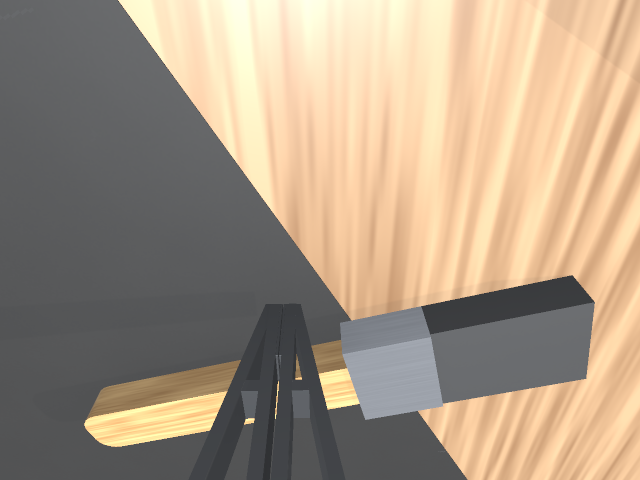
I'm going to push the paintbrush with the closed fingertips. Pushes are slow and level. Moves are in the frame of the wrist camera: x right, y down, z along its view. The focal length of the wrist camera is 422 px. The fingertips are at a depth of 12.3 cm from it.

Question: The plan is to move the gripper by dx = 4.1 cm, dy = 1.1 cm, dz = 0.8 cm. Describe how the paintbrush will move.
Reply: It slides, and turns clockwise by about 10° (seen from above).
